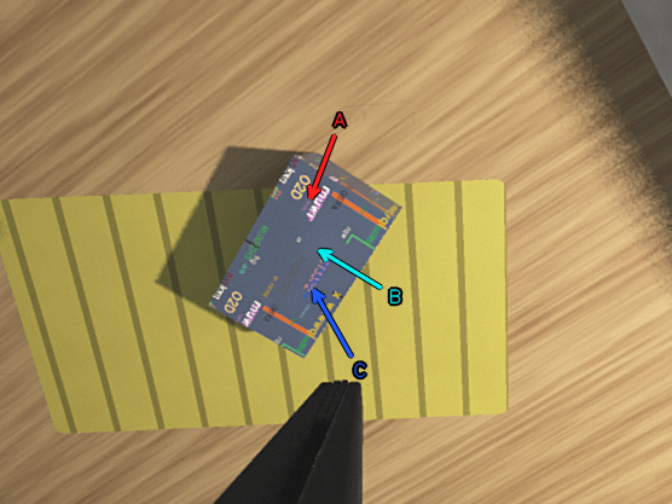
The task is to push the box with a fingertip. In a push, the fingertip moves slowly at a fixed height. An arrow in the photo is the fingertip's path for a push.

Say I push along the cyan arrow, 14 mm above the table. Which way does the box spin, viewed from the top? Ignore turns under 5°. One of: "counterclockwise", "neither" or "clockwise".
neither
